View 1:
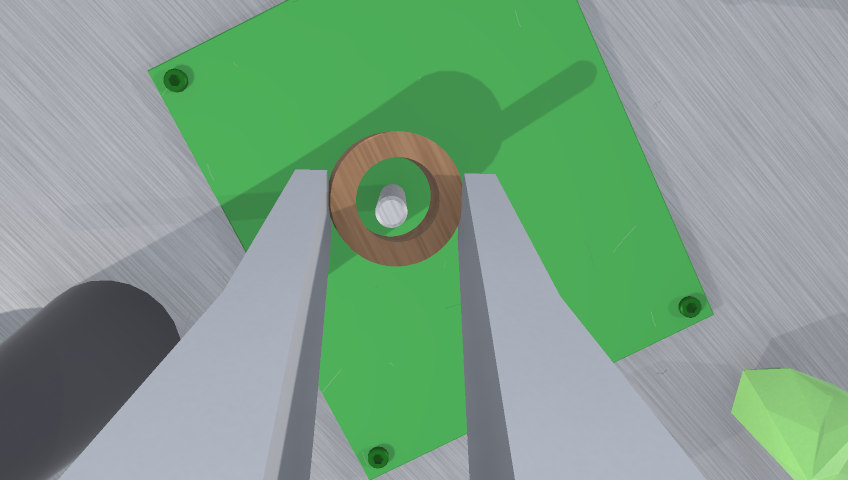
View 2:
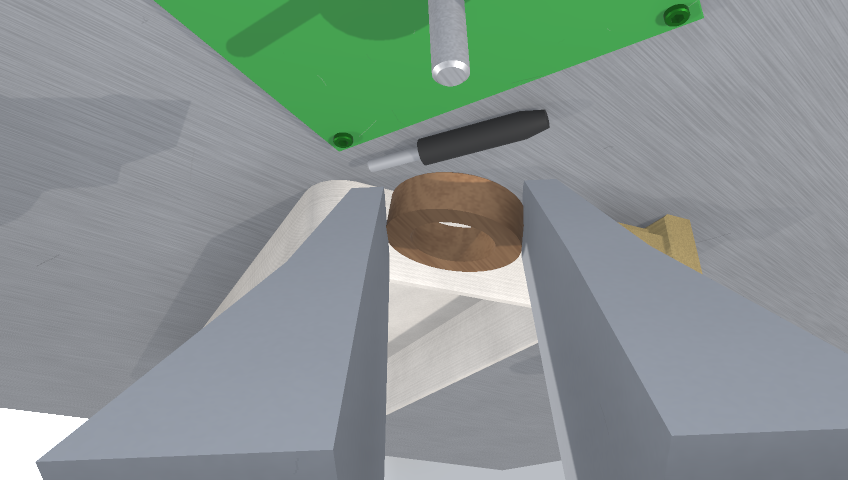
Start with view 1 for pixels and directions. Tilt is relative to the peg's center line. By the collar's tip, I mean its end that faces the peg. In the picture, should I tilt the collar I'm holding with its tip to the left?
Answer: No
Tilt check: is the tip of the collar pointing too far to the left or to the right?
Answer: left
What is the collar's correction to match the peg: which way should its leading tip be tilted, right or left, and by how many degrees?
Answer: Right, 10 degrees
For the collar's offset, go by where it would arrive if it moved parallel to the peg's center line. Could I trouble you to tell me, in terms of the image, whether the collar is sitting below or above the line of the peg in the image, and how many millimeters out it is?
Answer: Above, 5.1 mm
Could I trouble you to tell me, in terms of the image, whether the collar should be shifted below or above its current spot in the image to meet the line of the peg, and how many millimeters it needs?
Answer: Below, 5.1 mm
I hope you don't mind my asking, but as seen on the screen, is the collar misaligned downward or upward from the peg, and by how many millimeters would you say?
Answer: Upward, 5.1 mm
